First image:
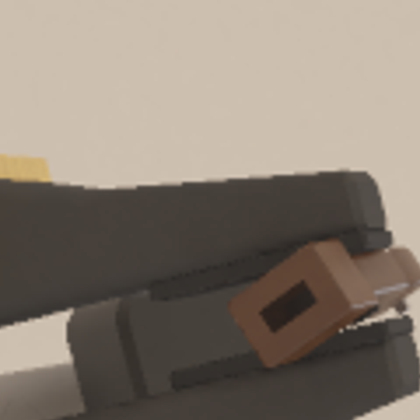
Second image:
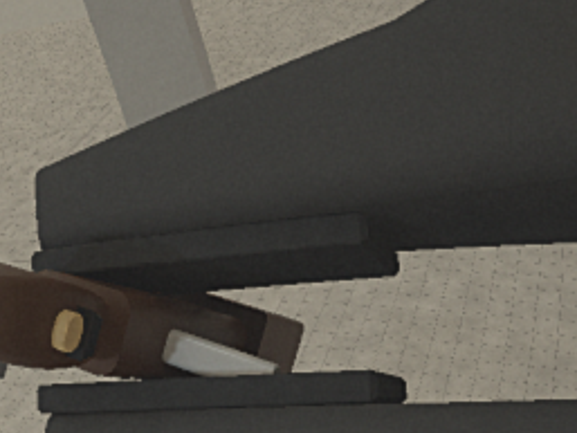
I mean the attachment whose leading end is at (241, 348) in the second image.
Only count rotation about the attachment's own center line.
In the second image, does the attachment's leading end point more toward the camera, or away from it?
Away
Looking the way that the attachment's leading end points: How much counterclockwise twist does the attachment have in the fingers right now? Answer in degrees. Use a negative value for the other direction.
-20.6
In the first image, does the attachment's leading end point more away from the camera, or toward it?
Toward
